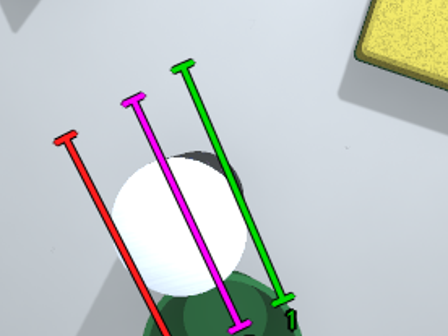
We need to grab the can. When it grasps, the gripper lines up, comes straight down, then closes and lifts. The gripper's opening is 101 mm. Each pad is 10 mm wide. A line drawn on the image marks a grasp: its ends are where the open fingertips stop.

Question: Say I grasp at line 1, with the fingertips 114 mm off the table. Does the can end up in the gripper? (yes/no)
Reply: no
